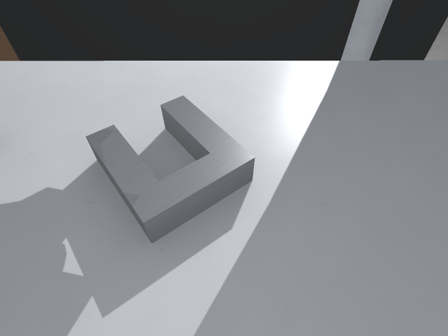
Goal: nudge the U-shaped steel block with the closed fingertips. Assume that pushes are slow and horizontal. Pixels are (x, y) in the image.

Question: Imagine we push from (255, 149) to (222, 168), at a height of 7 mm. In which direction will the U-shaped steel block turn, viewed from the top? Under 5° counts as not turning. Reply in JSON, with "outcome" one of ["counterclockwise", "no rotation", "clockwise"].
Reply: {"outcome": "clockwise"}
